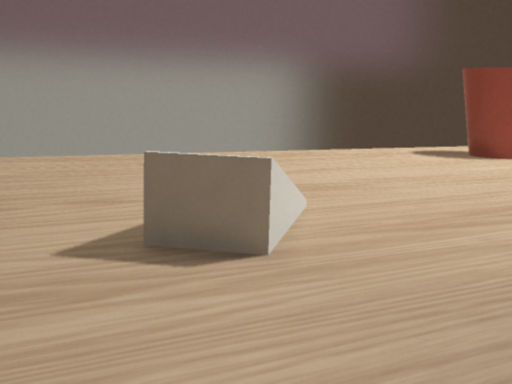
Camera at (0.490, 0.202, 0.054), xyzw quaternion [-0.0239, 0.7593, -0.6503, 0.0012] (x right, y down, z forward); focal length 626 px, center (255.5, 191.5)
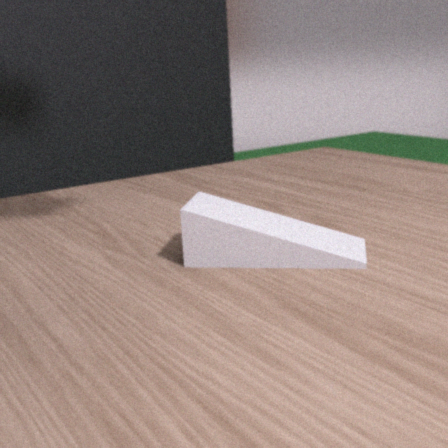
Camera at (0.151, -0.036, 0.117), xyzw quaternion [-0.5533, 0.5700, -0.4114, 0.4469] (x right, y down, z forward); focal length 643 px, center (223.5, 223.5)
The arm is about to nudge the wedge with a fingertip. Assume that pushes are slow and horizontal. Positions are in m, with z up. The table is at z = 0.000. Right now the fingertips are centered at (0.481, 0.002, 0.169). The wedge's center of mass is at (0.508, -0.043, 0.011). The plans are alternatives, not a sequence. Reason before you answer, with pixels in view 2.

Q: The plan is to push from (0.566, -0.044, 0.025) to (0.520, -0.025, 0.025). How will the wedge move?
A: Center of mass: (252, 236)
Path: (251, 192) to (220, 210)
Looking along the push, its line passes 0.021 m right of the center of mass.
Pushing on the right turns it counterclockwise.
Answer: It slides, and turns counterclockwise by about 25° (seen from above).

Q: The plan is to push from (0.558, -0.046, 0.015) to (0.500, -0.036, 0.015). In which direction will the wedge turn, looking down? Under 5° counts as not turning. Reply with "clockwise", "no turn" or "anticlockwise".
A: Center of mass: (252, 236)
Path: (255, 209) to (241, 235)
Looking along the push, its line passes 0.005 m right of the center of mass.
Pushing on the right turns it counterclockwise.
Answer: anticlockwise

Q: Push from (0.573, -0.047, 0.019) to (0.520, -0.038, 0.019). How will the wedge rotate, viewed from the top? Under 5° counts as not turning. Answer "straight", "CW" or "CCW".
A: Center of mass: (252, 236)
Path: (256, 198) to (244, 218)
Looking along the push, its line passes 0.006 m right of the center of mass.
Pushing on the right turns it counterclockwise.
Answer: CCW
